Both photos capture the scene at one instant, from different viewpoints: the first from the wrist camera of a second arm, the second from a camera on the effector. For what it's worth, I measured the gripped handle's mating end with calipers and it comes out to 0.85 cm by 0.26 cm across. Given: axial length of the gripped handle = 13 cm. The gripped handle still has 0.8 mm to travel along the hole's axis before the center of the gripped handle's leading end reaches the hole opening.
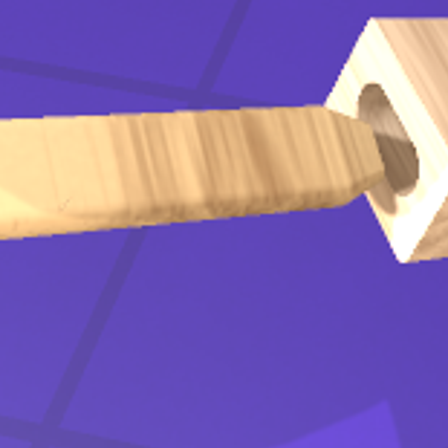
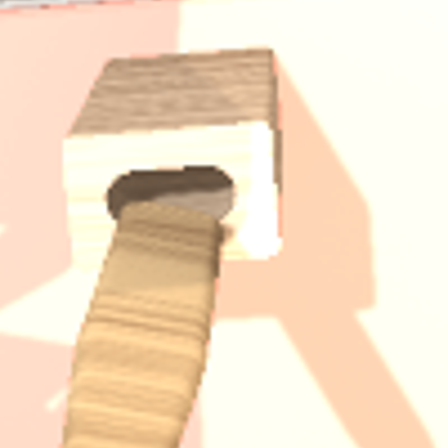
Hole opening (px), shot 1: [387, 138]
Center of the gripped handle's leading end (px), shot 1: [373, 152]
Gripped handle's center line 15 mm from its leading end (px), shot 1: [200, 164]
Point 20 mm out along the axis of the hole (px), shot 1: [151, 153]
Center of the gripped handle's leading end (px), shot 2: [174, 215]
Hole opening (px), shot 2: [171, 197]
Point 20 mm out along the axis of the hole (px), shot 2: [157, 249]
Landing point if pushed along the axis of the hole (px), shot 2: [174, 213]
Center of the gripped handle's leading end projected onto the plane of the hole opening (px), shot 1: [381, 151]
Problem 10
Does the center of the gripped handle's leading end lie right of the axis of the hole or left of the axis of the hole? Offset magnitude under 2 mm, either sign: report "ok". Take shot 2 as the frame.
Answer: ok
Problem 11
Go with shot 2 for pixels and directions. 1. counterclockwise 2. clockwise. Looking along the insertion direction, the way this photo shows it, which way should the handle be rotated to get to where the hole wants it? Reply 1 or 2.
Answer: 1
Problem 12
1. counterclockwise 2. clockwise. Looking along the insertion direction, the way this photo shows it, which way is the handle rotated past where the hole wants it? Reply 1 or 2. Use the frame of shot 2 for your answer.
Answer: 2
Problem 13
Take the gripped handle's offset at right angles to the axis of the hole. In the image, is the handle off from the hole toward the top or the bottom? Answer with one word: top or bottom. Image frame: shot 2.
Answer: bottom
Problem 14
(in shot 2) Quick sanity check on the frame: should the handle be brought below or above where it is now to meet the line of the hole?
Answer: Above
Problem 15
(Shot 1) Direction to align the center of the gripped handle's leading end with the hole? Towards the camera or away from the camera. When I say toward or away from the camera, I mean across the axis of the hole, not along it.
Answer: Towards
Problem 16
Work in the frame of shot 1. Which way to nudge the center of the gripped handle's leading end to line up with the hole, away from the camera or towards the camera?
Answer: Towards
